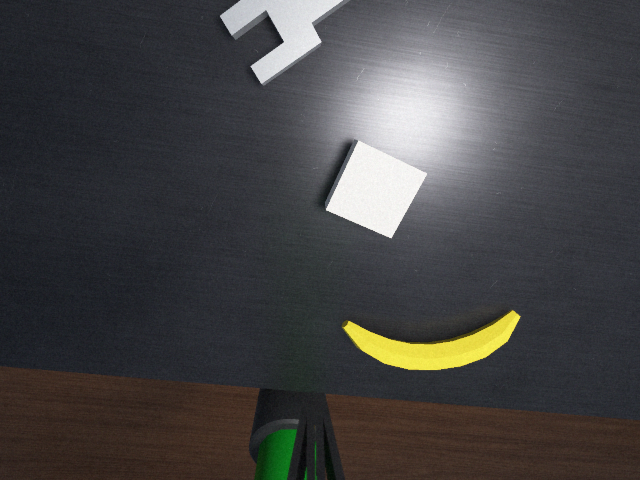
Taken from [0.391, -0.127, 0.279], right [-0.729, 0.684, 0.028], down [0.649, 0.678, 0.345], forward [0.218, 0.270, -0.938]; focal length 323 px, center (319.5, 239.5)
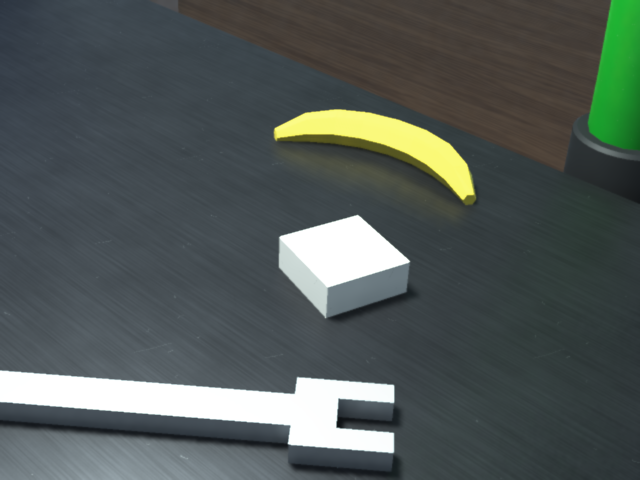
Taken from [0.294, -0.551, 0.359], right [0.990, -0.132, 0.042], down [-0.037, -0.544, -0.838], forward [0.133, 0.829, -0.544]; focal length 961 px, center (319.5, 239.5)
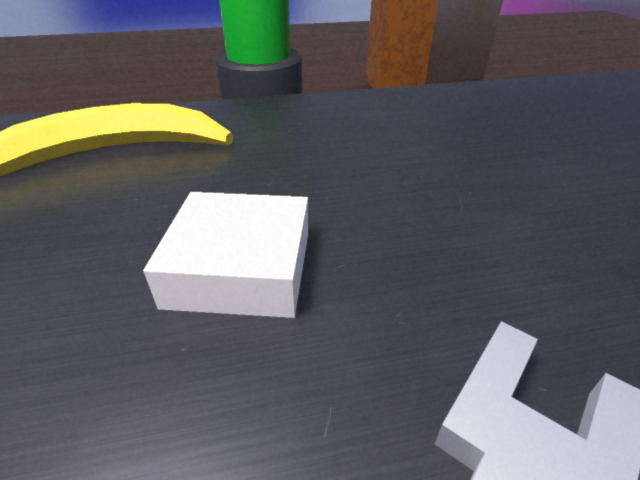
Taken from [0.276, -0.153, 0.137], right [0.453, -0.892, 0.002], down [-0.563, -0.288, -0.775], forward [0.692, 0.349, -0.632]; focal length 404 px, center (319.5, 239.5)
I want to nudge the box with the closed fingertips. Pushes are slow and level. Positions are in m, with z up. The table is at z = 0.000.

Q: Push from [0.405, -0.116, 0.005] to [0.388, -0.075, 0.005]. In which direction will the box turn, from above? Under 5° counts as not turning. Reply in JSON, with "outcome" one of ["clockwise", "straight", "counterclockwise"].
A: {"outcome": "clockwise"}
